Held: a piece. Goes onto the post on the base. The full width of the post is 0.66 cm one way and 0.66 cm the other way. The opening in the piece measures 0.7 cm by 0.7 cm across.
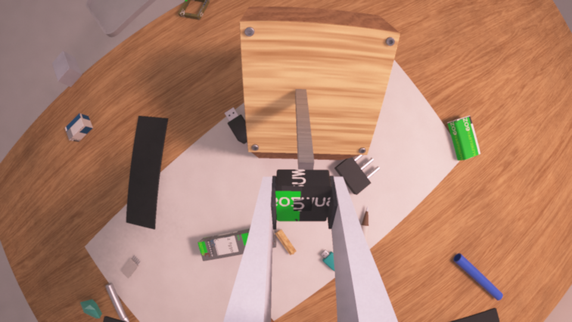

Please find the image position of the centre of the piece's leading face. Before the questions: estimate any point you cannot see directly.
[302, 188]

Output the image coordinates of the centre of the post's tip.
[306, 167]

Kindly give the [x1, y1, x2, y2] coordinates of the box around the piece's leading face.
[276, 168, 329, 204]

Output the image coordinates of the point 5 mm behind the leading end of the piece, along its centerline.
[302, 196]

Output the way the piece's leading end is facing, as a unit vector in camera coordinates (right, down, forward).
[0.01, -0.63, 0.78]

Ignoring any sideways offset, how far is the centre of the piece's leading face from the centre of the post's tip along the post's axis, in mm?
11.4 mm

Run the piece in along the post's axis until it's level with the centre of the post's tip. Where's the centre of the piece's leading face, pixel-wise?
[301, 167]

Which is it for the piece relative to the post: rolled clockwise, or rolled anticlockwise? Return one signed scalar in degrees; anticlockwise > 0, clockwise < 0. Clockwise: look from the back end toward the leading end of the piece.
2

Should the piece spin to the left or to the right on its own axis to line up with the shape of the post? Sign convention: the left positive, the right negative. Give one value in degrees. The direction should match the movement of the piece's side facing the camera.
-2

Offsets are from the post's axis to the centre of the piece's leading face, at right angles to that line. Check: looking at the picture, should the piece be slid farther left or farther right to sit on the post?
Farther right

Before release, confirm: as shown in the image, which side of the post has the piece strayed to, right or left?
Left

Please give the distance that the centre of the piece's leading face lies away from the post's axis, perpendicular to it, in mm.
2.1
